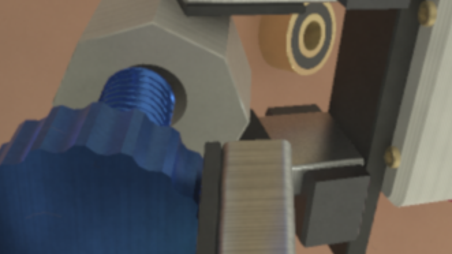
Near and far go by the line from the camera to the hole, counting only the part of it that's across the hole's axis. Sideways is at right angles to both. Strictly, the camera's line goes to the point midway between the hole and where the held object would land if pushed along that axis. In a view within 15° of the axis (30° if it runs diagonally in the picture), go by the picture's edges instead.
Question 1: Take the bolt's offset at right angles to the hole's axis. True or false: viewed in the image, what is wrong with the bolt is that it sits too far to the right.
False
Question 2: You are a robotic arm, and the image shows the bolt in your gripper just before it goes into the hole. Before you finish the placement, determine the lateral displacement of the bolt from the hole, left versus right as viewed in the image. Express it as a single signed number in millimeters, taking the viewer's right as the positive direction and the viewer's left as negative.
-2 mm
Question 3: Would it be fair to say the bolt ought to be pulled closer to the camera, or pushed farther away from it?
pushed
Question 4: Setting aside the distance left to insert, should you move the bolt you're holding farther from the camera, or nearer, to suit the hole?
Farther
